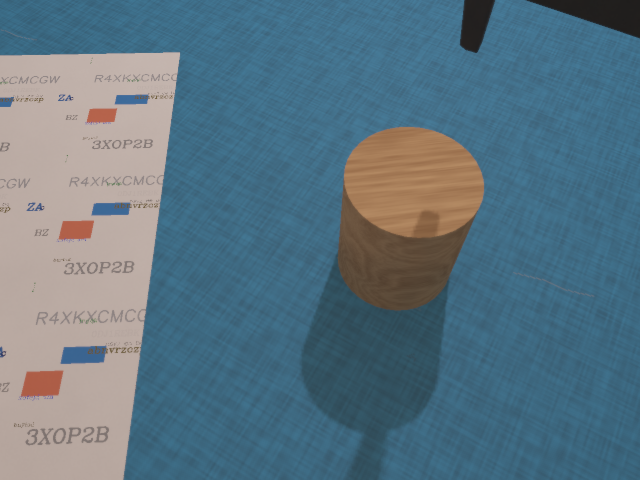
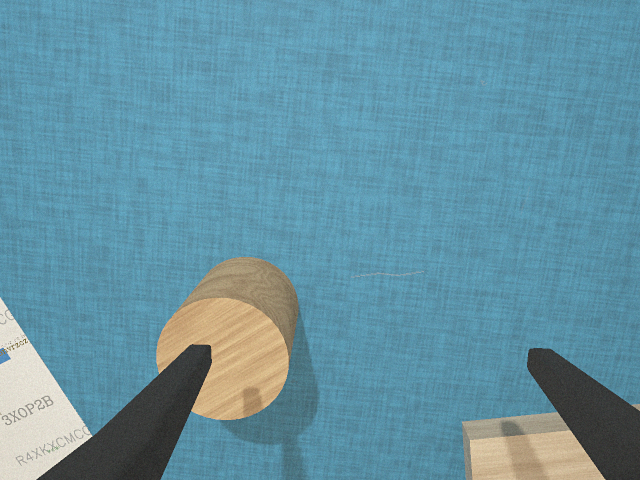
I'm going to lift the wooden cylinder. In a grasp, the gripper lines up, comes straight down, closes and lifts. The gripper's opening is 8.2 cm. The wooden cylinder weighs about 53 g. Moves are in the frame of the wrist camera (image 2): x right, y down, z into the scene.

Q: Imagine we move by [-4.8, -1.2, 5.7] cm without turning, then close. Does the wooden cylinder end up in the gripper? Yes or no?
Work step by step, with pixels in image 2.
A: Open fingertips: [115, 286] and [334, 288]
Their height above the table: 3.5 cm
Way in: clear.
The fingers overlap it by 1.8 cm from their tips.
They meet a corner or a slope.
That's too steep for friction to hold.
Answer: No

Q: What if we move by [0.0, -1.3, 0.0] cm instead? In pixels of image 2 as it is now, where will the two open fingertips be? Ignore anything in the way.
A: [211, 304] and [527, 307]

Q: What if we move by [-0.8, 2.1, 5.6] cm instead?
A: [221, 377] and [443, 380]

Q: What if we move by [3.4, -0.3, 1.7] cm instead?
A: [338, 332] and [619, 335]

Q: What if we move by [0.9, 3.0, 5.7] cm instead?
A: [267, 400] and [488, 403]

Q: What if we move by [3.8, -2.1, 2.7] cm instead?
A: [351, 267] and [615, 269]

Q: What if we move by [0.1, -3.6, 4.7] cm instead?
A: [242, 222] and [475, 224]
